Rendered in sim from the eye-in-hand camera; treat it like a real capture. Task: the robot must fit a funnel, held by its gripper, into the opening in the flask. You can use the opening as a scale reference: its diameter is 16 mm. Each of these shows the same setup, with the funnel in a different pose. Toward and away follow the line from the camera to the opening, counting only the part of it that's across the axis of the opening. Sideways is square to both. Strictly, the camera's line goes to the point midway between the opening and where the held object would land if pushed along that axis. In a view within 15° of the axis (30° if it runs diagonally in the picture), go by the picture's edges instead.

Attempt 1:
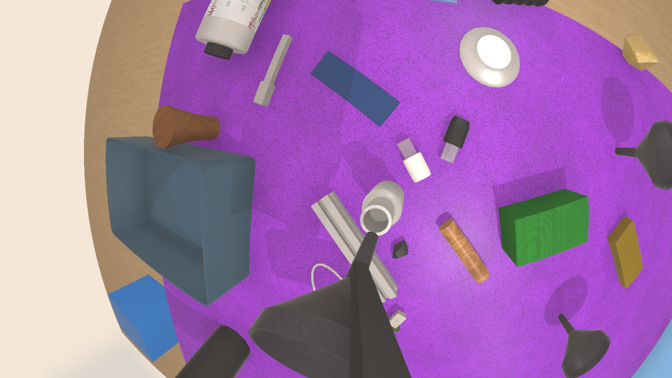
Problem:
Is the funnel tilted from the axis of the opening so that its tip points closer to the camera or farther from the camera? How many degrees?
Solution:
22° closer
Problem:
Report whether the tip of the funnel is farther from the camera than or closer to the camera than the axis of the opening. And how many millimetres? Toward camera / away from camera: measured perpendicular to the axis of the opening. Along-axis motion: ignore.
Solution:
5.6 mm farther
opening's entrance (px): [375, 220]
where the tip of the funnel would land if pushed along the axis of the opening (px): [375, 229]

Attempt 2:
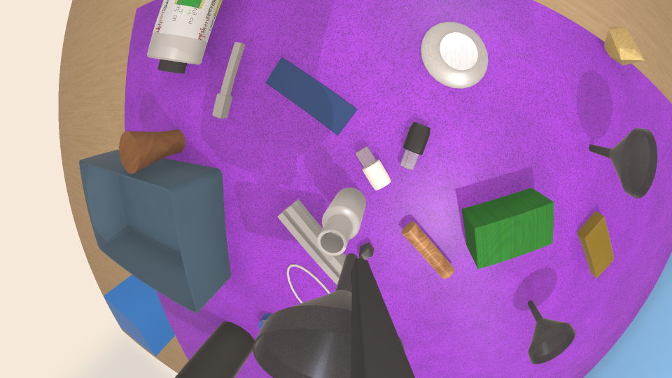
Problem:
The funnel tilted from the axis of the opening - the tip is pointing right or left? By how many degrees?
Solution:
3° left
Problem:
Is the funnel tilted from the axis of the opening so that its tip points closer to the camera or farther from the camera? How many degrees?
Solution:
1° closer
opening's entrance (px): [331, 242]
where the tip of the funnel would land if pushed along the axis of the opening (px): [354, 250]

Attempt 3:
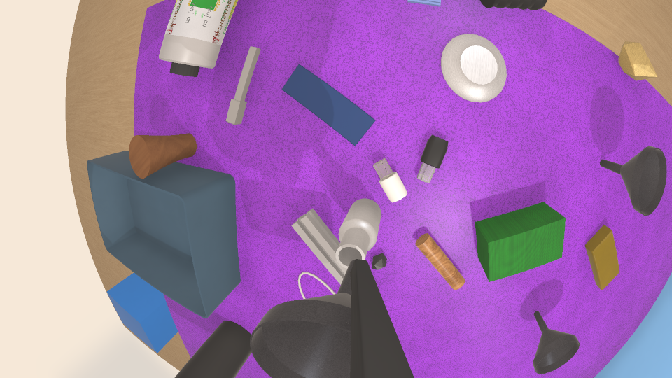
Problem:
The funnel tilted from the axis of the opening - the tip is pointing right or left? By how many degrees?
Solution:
0°
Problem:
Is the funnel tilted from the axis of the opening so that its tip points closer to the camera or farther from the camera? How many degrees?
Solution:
2° farther
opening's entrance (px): [350, 257]
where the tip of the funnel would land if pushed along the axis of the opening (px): [357, 258]

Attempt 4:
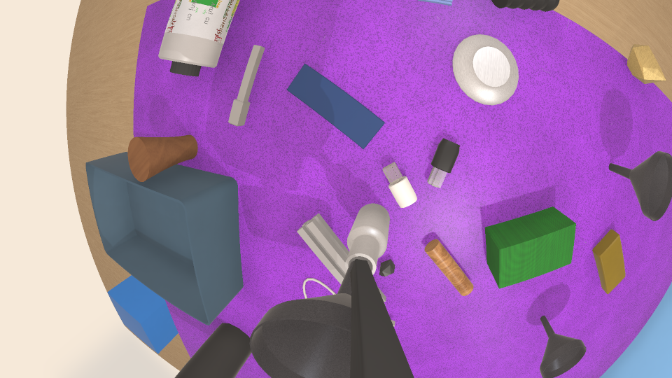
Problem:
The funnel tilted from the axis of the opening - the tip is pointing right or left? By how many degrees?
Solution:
0°
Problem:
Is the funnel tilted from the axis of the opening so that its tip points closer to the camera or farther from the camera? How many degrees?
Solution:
3° farther
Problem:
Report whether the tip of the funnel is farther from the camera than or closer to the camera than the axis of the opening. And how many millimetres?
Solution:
0.2 mm closer
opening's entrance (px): [360, 266]
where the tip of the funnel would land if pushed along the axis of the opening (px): [355, 265]

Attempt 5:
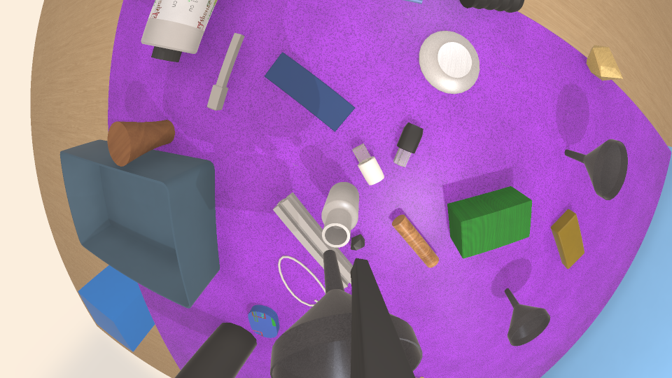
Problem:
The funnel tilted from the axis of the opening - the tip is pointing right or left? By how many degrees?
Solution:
12° left
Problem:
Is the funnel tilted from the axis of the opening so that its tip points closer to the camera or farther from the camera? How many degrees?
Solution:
1° closer
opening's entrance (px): [335, 235]
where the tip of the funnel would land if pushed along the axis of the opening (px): [333, 235]

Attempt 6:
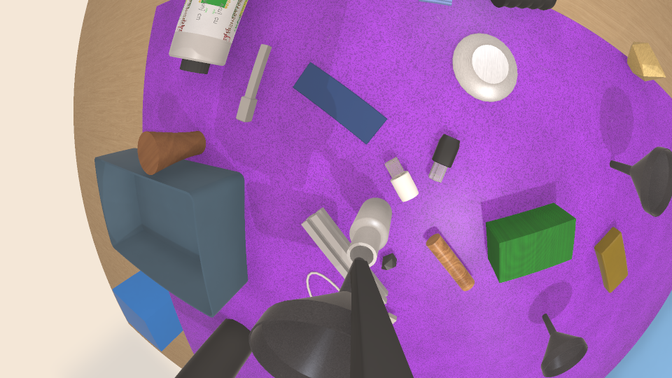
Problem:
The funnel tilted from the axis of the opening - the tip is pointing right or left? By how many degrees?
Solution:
0°
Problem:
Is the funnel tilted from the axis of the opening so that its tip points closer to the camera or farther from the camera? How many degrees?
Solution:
0°
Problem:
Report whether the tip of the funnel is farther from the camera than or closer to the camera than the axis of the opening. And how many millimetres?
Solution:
0.0 mm
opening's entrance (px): [361, 255]
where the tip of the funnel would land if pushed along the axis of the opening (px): [361, 255]

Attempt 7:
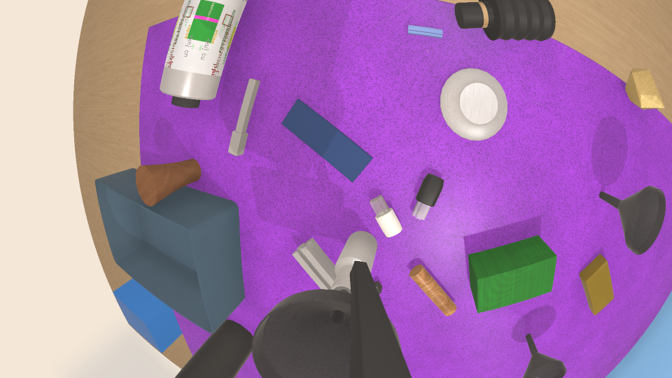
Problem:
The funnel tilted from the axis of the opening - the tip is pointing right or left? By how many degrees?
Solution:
3° left
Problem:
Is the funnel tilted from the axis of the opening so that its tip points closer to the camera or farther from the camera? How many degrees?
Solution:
21° farther
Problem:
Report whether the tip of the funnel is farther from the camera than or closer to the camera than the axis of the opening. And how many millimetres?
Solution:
8.7 mm closer
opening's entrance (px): [343, 294]
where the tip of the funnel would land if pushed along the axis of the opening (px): [346, 286]

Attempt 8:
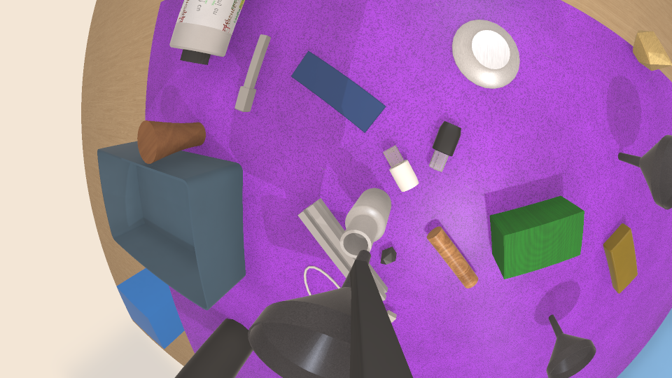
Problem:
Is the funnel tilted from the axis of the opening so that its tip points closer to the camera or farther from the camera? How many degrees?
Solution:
5° closer
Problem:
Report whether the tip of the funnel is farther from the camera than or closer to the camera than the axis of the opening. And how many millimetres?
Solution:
2.8 mm farther
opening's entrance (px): [355, 244]
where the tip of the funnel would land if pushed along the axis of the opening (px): [365, 252]
